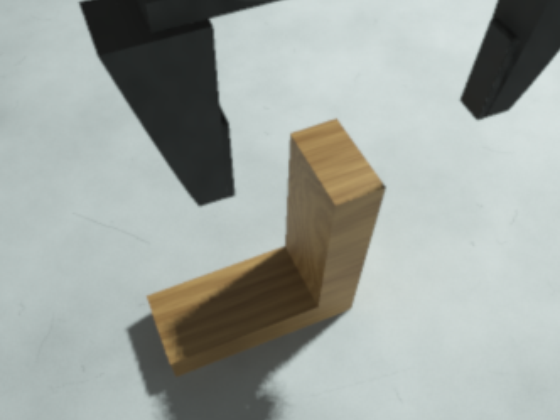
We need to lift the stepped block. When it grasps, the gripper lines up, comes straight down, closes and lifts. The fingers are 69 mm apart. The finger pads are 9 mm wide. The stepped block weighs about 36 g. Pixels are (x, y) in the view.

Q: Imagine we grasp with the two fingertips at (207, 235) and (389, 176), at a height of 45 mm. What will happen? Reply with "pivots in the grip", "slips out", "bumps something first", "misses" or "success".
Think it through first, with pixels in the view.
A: Way in: clear.
The fingers overlap it by 29 mm from their tips.
Width at the pads: 15 mm
Once gripped, the pads press on it head-on.
Weight: about 36 g
Center of mass: (285, 265), 18 mm horizontally from the middle of where it's gripped
The pads can hold that.
Answer: success
